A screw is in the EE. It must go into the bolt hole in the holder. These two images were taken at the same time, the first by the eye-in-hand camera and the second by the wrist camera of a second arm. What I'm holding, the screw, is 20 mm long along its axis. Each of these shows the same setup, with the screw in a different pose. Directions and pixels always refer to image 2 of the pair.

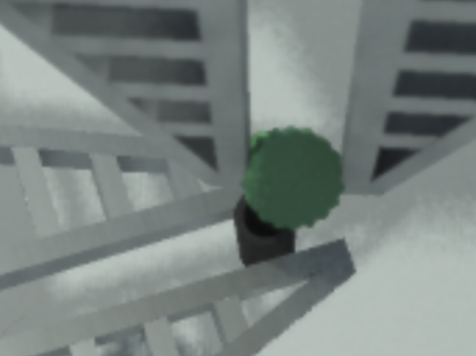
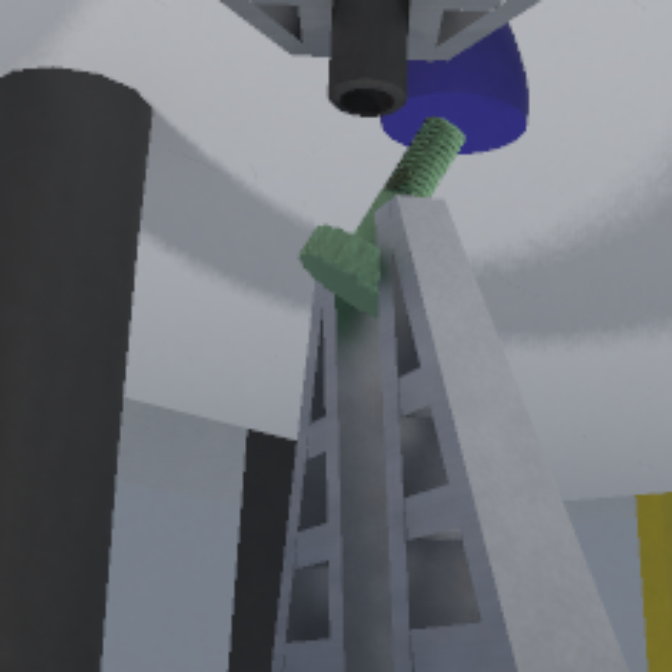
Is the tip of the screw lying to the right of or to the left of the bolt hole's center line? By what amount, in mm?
8 mm right
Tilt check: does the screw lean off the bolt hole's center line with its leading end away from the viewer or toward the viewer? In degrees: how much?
1 deg toward
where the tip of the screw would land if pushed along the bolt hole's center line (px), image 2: (445, 116)
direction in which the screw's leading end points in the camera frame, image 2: [0.54, -0.75, 0.37]

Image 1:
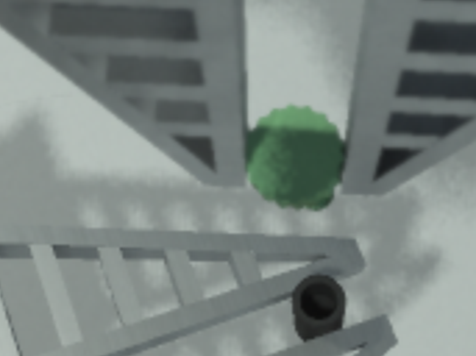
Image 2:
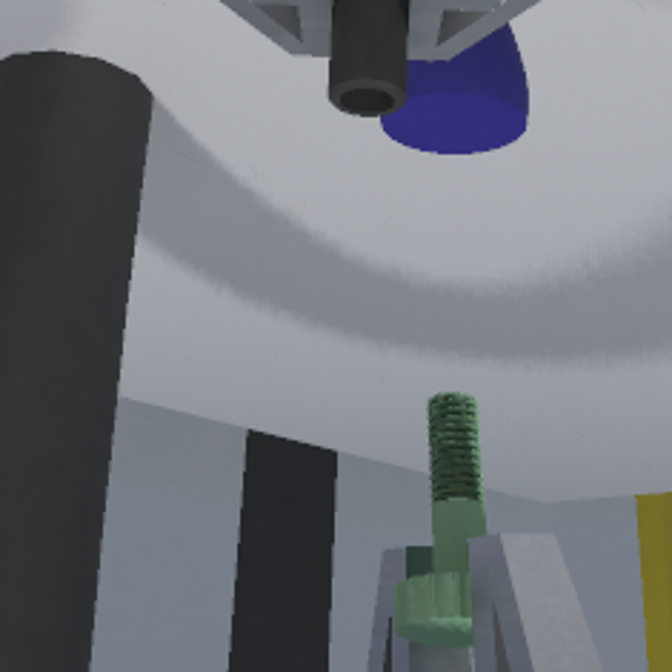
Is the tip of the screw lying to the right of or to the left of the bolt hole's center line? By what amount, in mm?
9 mm right
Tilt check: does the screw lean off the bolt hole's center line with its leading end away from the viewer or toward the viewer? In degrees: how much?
7 deg away
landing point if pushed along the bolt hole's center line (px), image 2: (451, 117)
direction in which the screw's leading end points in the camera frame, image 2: [0.04, -0.79, 0.62]

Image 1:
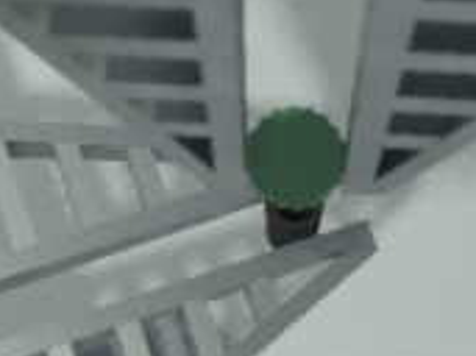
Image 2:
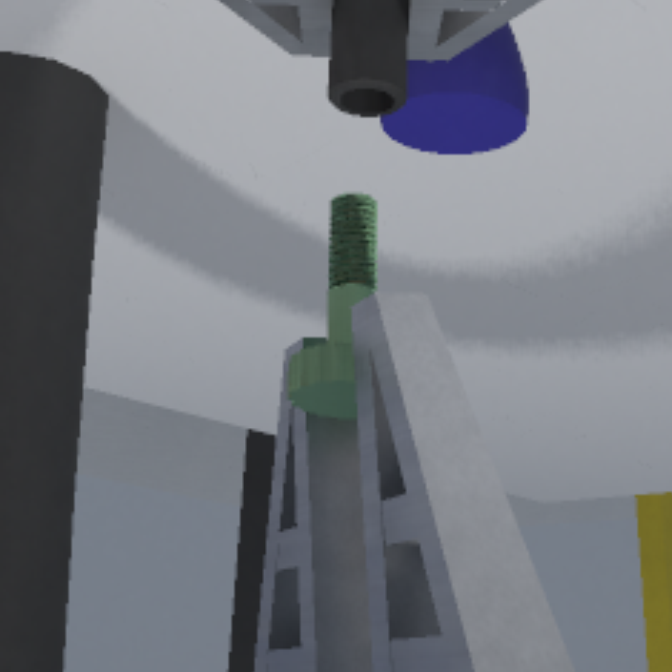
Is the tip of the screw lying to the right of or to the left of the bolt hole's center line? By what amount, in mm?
1 mm left
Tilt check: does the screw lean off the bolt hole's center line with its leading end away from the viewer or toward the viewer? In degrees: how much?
4 deg away
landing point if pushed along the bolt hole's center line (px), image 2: (357, 103)
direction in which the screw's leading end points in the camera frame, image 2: [0.05, -0.83, 0.56]
